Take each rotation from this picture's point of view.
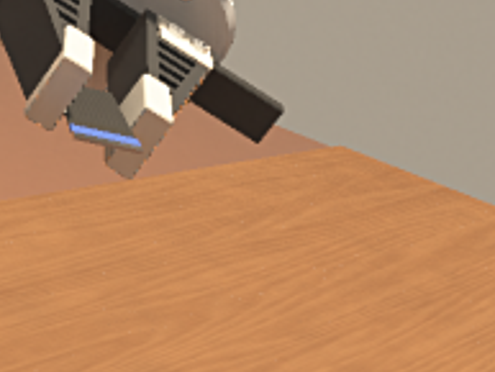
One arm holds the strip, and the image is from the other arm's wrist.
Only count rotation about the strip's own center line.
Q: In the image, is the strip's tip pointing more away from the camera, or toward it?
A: toward
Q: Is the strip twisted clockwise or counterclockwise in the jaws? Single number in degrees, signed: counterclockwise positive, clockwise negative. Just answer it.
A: 19
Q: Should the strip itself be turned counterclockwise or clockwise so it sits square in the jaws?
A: clockwise
